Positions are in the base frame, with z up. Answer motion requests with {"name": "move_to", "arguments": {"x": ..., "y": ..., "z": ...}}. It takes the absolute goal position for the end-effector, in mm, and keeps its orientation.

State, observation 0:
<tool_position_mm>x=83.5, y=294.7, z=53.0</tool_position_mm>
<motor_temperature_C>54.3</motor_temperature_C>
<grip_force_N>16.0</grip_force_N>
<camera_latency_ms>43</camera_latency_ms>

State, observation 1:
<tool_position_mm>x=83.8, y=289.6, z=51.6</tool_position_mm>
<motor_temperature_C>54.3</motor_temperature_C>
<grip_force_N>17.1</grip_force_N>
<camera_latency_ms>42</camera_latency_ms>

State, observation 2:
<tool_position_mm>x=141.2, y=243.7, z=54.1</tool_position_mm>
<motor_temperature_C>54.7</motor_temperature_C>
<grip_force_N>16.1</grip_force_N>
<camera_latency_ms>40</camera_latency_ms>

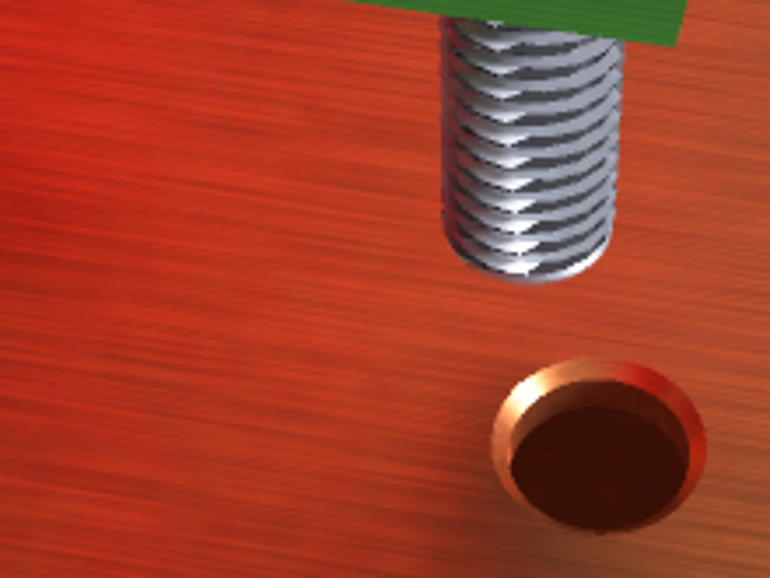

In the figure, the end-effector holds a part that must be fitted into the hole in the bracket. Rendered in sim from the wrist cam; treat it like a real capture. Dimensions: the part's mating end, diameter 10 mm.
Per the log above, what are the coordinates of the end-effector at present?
x=141.2, y=243.7, z=54.1

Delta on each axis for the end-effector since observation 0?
x=57.7, y=-51.0, z=1.1
